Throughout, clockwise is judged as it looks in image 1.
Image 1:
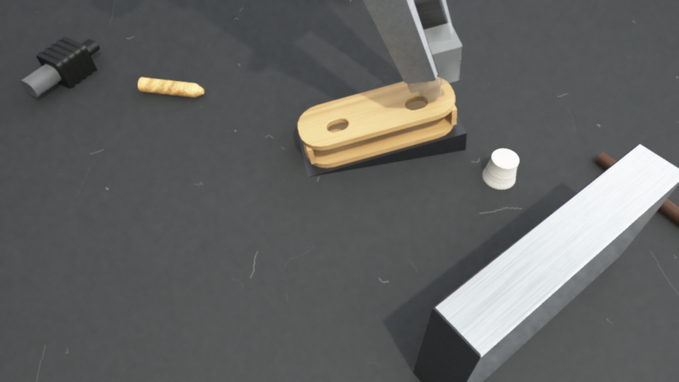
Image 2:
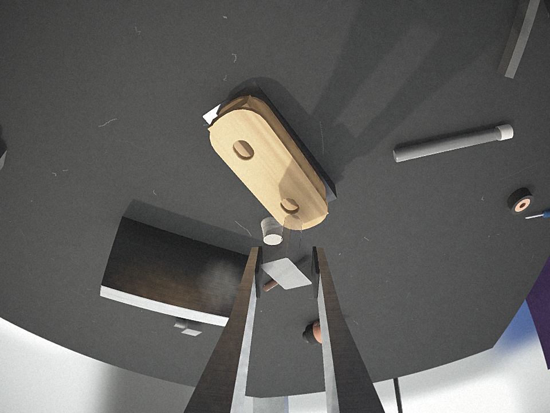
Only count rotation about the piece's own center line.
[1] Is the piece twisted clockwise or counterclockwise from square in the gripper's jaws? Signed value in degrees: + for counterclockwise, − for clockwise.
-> 32

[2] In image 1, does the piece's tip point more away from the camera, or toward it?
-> away
